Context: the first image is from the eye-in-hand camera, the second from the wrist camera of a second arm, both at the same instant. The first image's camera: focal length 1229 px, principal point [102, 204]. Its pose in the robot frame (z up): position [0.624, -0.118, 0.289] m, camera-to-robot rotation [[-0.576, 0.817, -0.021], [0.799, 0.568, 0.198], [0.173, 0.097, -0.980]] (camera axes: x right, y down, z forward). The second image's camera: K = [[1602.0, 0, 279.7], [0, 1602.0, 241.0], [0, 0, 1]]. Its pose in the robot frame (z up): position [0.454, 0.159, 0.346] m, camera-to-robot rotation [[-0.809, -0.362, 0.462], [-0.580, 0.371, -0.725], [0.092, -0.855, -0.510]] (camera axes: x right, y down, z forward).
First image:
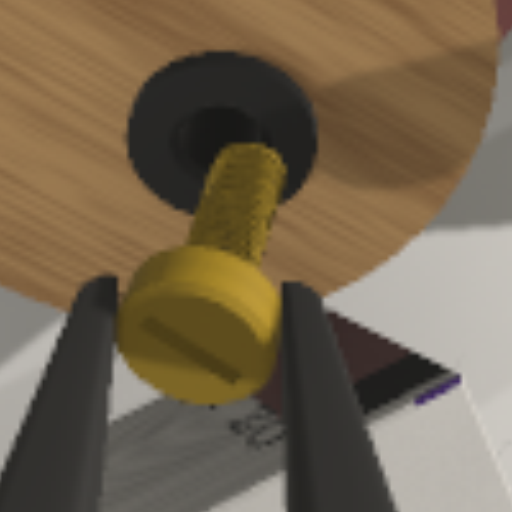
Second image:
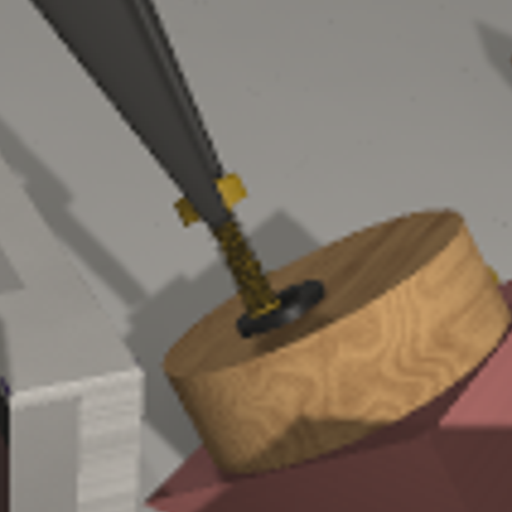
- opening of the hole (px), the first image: [220, 145]
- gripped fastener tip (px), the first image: [249, 170]
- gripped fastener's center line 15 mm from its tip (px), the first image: [222, 254]
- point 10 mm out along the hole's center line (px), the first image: [213, 200]
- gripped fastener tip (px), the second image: [265, 310]
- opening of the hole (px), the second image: [277, 303]
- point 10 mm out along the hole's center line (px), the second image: [256, 262]
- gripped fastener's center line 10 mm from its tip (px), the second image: [244, 267]
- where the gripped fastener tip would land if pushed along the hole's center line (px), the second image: [266, 312]
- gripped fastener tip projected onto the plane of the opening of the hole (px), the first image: [250, 167]
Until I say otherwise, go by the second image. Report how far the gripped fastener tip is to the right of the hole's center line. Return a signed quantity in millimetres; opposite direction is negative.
-3
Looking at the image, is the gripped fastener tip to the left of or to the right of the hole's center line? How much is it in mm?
3 mm left
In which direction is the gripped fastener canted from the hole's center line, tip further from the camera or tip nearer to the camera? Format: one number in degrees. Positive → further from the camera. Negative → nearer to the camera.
-7
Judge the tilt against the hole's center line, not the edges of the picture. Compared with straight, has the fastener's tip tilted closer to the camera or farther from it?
Closer to the camera.
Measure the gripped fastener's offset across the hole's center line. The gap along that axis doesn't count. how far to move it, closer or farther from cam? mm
farther, 3 mm
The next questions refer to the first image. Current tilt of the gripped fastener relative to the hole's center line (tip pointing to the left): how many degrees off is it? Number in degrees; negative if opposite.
-7
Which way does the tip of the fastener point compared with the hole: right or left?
Right
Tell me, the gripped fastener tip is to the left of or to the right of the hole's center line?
right
